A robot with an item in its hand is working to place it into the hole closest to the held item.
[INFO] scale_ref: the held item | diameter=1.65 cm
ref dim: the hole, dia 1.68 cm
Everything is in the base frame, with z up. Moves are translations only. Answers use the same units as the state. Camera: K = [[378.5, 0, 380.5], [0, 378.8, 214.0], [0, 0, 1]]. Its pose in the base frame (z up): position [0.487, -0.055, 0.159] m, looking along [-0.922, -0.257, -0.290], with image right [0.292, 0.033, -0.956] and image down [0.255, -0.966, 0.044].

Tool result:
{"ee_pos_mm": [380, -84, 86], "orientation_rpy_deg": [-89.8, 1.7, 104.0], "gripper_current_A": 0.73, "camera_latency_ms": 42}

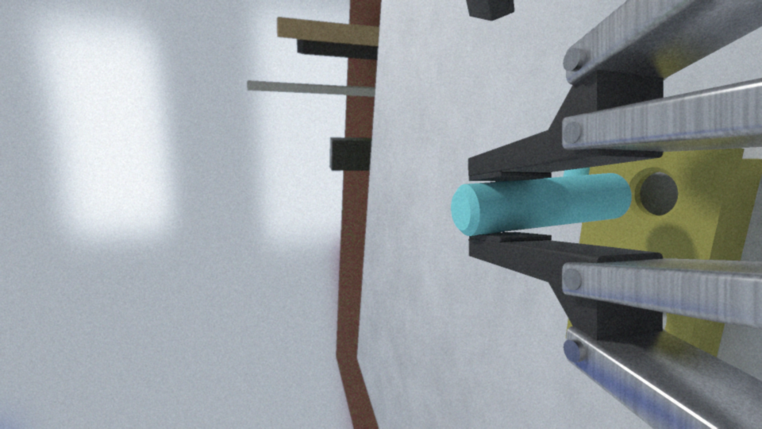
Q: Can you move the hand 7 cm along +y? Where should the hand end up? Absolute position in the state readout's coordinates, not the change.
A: [380, -14, 86]
